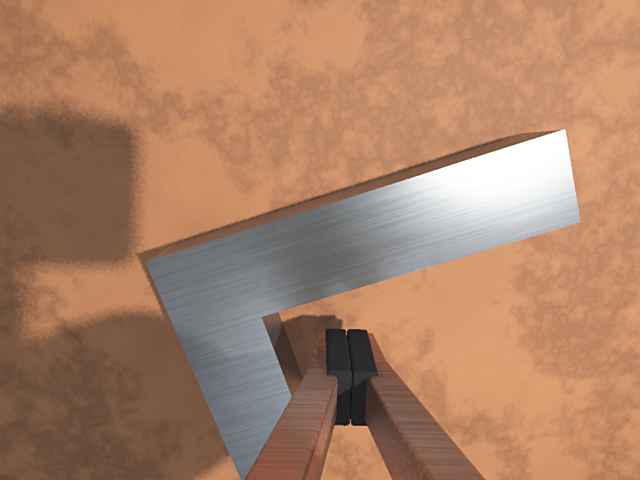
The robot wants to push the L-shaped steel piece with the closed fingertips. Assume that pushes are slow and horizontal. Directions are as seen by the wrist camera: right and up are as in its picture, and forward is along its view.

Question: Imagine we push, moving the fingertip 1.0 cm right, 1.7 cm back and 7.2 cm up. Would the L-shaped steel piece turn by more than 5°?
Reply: Yes.

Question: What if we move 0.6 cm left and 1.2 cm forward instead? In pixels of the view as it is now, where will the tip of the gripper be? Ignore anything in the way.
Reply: [327, 342]

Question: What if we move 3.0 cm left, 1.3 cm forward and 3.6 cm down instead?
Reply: [266, 435]
